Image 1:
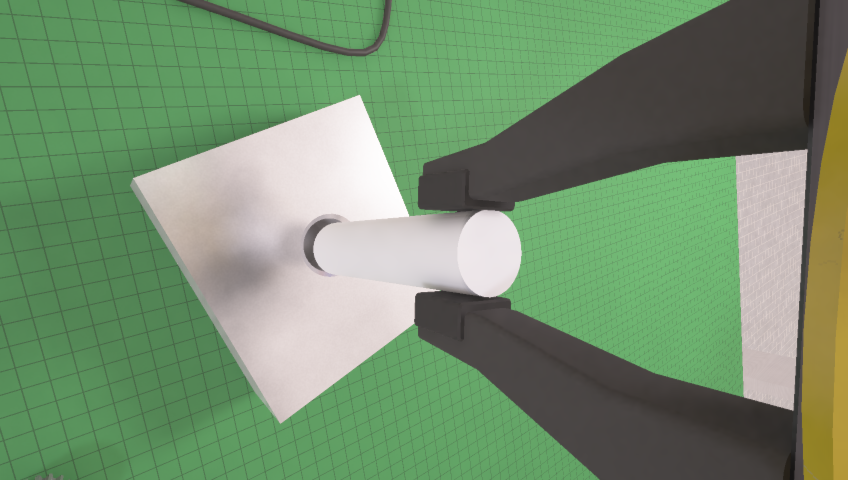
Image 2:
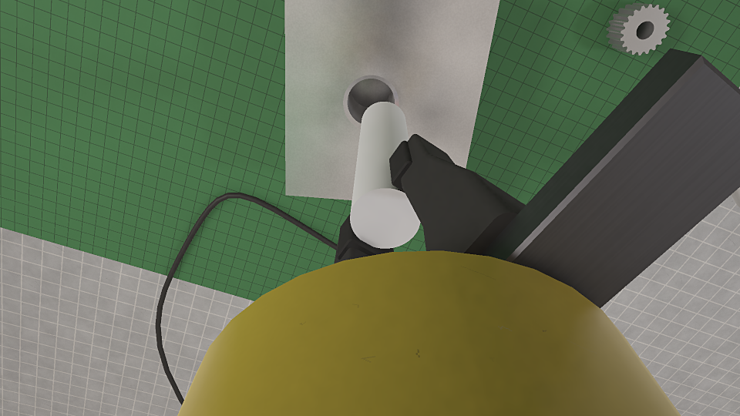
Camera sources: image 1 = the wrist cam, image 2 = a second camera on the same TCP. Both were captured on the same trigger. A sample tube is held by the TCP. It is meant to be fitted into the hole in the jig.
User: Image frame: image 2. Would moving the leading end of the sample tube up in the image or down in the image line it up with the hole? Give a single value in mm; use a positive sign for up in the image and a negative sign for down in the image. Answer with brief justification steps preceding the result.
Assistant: Tip at (383, 122), hole at (371, 103)
Gap along the axis ≈ 20.7 mm
Pushed straight in, it lands at (382, 110)
Its miss has a component of 6.7 px down in the image
Scale that way ≈ 2.04 px/mm
Offset = 6.7 / 2.04 = 3.3 mm
Final answer: 3.3
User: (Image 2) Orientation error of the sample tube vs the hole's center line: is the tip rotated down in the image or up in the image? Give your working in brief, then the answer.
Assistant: Tip at (383, 122)
50 mm back along its center line: (384, 169)
If it were straight, that would be at (387, 164)
The difference has a component of 5.1 px down in the image
At about 2.69 px/mm, that's 5.1 / 2.69 = 1.9 mm
Its tail end leans asin(1.9 / 50) = 2° that way, so its tip points up in the image
Final answer: up
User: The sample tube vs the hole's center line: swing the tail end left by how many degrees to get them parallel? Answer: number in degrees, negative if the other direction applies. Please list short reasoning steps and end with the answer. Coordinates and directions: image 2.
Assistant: Tip at (383, 122)
50 mm back along its center line: (384, 169)
If it were straight, that would be at (387, 164)
The difference has a component of 3.2 px left
At about 2.89 px/mm, that's 3.2 / 2.89 = 1.1 mm
Its tail end leans asin(1.1 / 50) = 1° that way, so its tip points right
Final answer: -1
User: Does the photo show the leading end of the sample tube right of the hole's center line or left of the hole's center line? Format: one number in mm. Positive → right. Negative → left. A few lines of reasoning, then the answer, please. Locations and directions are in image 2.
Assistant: Tip at (383, 122), hole at (371, 103)
Gap along the axis ≈ 20.7 mm
Pushed straight in, it lands at (382, 110)
Its miss has a component of 11.5 px right
Scale that way ≈ 2.05 px/mm
Offset = 11.5 / 2.05 = 5.6 mm
Final answer: 5.6
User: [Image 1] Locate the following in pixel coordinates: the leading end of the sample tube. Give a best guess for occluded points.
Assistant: (337, 248)
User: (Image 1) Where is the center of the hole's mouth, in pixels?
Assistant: (331, 245)
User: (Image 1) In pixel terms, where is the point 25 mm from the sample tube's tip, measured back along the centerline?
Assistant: (368, 249)
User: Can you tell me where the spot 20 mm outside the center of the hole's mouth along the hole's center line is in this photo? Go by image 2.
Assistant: (371, 115)
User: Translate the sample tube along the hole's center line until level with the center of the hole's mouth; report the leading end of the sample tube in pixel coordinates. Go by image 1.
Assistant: (316, 245)
